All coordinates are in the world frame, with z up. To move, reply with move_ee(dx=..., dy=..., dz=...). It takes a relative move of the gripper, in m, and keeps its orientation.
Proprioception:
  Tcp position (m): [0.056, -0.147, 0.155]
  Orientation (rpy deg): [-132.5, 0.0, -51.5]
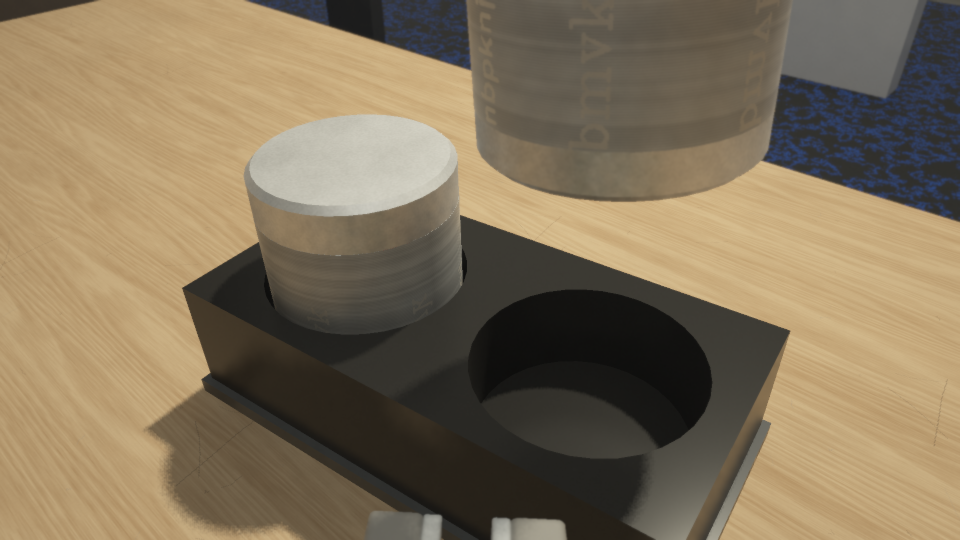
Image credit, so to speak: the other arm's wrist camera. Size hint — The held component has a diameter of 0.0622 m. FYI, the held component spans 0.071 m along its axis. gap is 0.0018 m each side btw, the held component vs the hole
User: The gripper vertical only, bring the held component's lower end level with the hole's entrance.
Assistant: move_ee(dx=0.000, dy=0.000, dz=-0.065)
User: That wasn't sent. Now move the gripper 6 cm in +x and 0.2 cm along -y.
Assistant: move_ee(dx=0.060, dy=-0.002, dz=0.000)
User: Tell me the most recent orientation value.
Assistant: [-132.5, 0.0, -51.5]
